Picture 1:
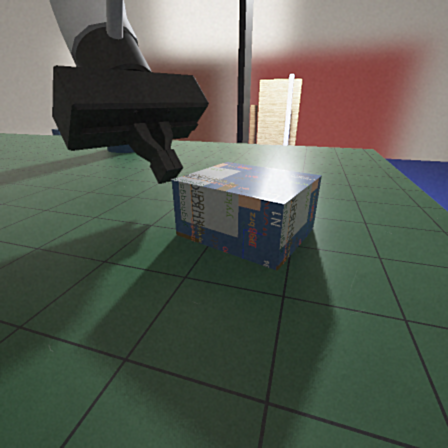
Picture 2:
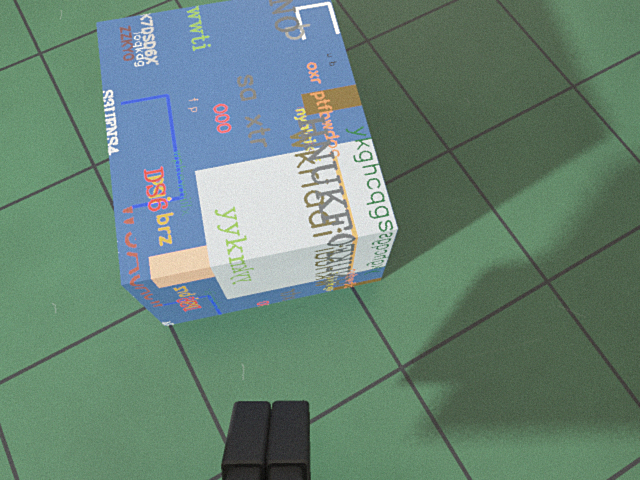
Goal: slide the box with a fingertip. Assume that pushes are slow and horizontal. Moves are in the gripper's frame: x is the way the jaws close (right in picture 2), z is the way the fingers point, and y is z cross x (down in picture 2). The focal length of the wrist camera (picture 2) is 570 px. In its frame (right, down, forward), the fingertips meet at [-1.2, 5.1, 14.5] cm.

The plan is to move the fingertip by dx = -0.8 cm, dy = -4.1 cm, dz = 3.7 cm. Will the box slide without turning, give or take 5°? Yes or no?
Yes
